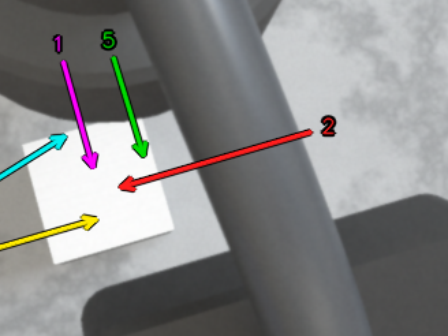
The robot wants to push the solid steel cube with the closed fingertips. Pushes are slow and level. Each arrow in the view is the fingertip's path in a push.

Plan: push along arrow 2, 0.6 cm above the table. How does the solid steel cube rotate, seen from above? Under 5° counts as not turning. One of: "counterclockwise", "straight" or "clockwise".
straight
